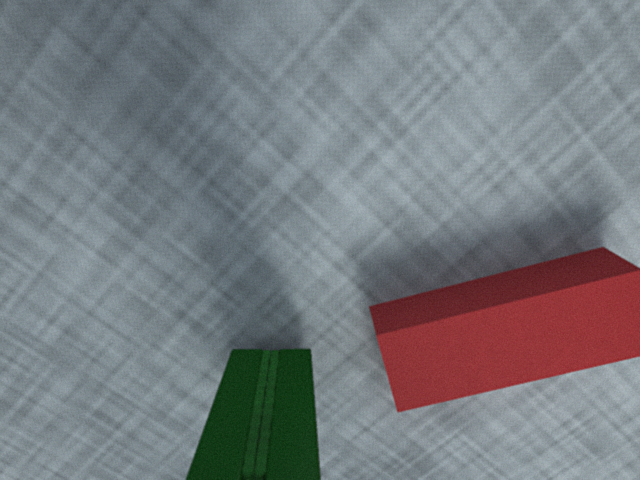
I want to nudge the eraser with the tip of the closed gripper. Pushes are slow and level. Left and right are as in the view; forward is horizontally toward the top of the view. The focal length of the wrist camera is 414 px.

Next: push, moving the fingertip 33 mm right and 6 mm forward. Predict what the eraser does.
It slides along with almost no turn.

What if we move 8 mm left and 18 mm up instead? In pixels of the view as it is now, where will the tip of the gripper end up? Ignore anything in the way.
(230, 439)
